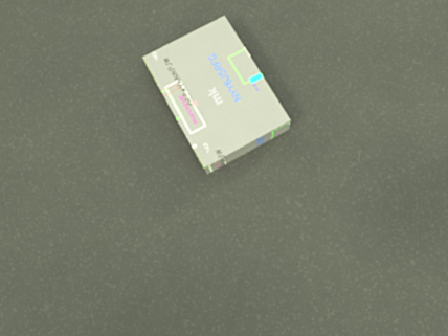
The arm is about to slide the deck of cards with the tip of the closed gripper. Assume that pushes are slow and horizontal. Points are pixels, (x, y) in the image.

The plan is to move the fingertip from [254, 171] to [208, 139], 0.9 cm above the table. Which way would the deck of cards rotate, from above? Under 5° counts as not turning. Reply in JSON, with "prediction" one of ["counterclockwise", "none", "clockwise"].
{"prediction": "clockwise"}
